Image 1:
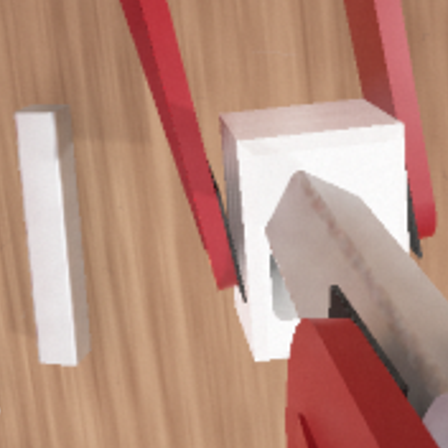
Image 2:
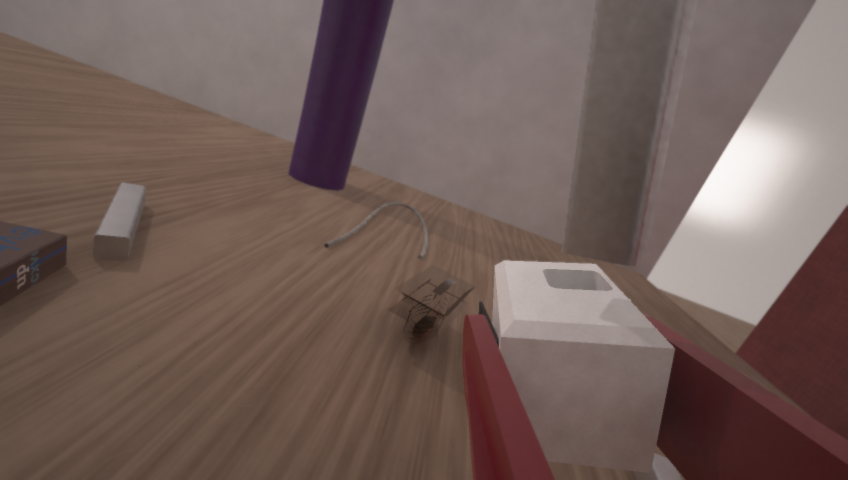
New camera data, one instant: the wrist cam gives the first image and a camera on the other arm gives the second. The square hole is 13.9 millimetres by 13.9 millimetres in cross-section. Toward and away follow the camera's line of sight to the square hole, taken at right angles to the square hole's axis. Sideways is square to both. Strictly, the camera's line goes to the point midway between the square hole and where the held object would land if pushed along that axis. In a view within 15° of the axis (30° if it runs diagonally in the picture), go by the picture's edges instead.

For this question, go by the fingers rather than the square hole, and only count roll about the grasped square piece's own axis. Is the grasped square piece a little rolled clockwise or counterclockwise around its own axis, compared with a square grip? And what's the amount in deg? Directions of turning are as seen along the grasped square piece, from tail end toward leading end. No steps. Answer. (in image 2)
clockwise, 24.1°

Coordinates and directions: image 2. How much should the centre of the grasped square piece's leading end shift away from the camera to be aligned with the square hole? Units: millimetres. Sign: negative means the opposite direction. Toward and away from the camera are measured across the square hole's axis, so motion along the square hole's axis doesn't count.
14.6

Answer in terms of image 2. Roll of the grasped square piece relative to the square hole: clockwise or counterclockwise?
clockwise

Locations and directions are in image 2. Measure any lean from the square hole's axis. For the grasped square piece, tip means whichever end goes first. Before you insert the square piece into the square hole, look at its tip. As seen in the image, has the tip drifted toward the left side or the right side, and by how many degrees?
The left side, 2.1 degrees

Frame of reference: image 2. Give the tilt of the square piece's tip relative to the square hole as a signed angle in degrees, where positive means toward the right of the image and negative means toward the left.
-2.1°
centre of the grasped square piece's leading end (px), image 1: [313, 217]
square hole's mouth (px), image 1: [309, 281]
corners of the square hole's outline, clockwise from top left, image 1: [268, 249], [346, 240], [350, 313], [273, 322]
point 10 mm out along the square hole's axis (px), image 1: [322, 302]
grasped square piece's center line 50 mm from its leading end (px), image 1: [393, 349]
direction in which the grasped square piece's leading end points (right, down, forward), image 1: [0.02, -0.23, 0.97]
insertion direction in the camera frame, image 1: [-0.02, -0.22, 0.98]
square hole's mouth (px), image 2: [575, 278]
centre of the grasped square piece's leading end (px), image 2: [604, 252]
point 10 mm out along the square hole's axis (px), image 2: [579, 238]
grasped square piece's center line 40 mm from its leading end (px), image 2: [643, 18]
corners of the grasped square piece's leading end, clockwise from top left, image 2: [559, 252], [580, 240], [647, 252], [634, 267]
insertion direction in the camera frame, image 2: [0.01, 0.96, 0.27]
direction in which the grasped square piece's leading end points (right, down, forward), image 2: [-0.03, 0.96, 0.27]
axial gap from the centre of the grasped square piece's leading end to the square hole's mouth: 11.2 mm
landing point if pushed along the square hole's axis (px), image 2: [597, 305]
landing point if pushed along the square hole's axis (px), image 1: [299, 199]

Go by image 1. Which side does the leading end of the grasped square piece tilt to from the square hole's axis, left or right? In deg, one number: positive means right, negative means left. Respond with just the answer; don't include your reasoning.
2.2

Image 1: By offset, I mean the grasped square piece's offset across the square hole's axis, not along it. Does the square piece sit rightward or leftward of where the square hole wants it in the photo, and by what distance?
Leftward, 2.4 mm

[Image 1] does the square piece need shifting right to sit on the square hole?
yes

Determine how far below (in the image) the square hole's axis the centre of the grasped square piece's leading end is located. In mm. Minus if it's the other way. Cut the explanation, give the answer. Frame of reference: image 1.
-15.2

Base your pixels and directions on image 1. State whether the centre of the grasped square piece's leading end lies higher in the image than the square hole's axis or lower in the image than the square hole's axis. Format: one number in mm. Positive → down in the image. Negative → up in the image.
-15.2
